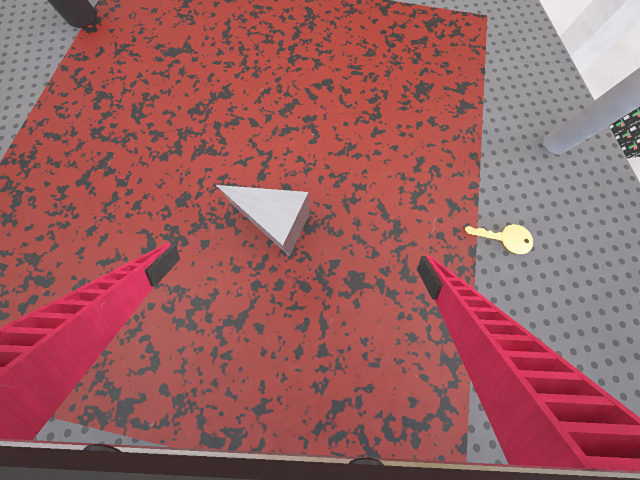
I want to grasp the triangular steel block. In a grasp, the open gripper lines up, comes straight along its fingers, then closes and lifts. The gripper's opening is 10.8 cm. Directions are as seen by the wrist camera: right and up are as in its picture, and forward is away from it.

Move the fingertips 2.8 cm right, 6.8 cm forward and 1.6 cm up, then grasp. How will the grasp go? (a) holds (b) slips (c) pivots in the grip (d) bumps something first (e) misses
d

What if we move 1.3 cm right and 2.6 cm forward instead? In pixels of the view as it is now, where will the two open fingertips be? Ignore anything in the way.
(229, 249) and (423, 258)

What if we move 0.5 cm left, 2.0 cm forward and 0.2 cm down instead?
(191, 254) and (393, 263)

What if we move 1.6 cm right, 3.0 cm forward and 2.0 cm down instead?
(236, 284) and (424, 293)

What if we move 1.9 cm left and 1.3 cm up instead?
(136, 223) and (376, 234)

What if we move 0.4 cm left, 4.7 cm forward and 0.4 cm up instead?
(214, 242) and (382, 250)
